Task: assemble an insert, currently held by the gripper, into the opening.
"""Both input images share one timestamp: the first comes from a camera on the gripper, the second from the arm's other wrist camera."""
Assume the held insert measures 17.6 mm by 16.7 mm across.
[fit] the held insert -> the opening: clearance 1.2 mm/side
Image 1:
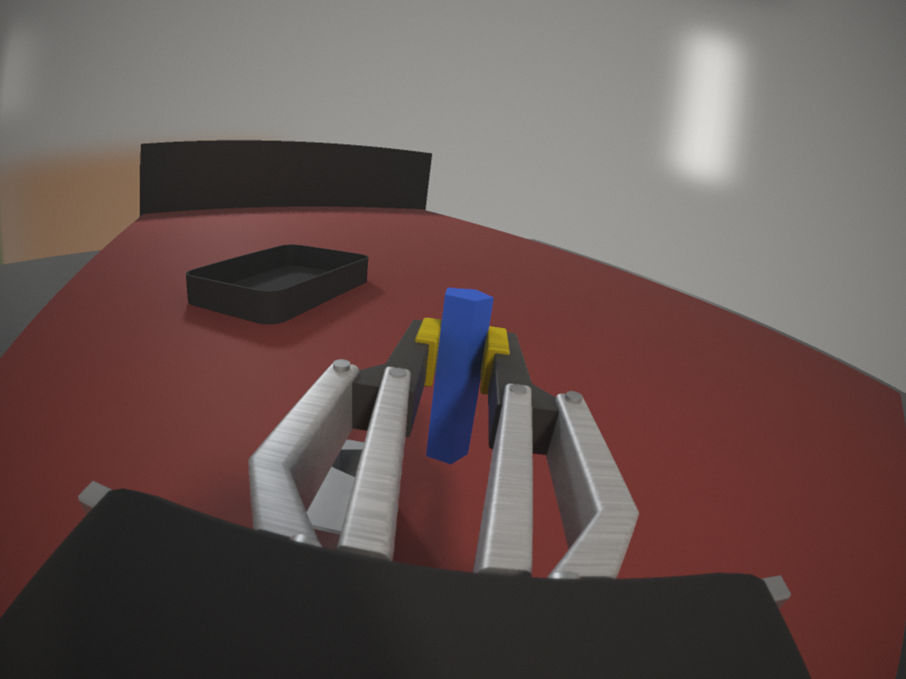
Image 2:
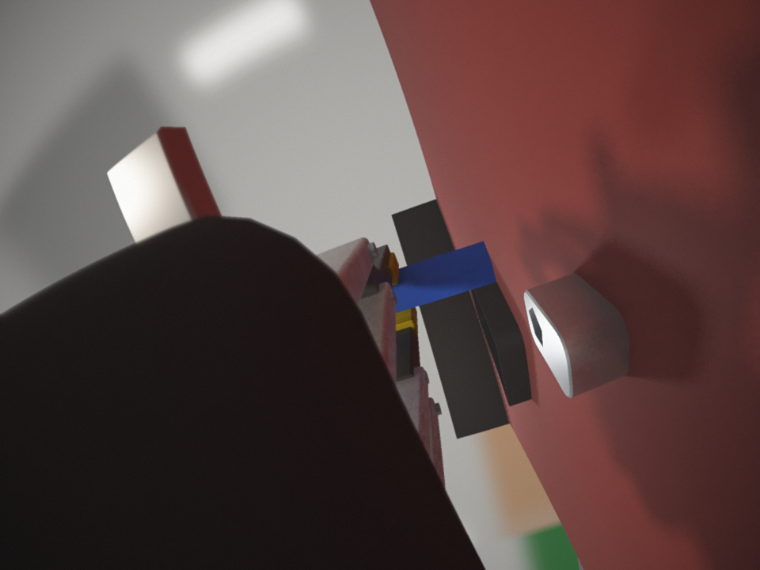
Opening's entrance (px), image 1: (354, 461)
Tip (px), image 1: (445, 451)
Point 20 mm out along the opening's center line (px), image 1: (354, 424)
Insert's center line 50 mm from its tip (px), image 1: (461, 336)
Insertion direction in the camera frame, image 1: [-0.12, 0.92, 0.37]
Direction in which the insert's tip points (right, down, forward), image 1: [-0.13, 0.93, 0.33]
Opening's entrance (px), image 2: (536, 326)
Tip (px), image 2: (489, 261)
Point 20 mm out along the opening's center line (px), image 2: (496, 340)
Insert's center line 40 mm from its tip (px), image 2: (400, 289)
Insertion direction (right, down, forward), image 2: [0.93, -0.31, -0.18]
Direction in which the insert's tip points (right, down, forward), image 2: [0.93, -0.30, -0.23]
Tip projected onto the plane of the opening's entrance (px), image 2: (519, 251)
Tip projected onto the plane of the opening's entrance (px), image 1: (442, 476)
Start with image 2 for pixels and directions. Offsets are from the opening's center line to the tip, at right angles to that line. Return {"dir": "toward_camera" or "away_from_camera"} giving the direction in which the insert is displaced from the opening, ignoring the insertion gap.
{"dir": "toward_camera"}
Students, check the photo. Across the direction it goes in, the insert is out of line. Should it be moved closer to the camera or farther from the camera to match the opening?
Farther
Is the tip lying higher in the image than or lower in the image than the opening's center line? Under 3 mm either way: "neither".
Higher
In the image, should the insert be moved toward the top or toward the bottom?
Bottom
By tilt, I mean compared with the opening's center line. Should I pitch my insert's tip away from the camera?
Yes.
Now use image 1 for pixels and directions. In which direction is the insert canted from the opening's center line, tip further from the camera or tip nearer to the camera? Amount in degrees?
Nearer, 3°
